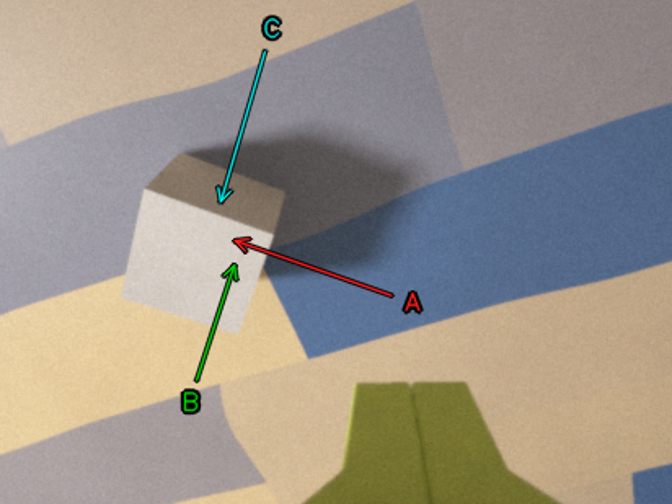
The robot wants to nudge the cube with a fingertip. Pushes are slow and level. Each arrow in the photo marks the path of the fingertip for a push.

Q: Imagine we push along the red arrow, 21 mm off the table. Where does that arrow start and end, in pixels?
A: From (391, 295) to (235, 240)

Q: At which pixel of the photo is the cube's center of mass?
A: (208, 241)

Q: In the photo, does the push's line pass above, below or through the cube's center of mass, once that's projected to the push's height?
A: Above it

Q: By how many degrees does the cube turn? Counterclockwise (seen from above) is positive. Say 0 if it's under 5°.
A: 23
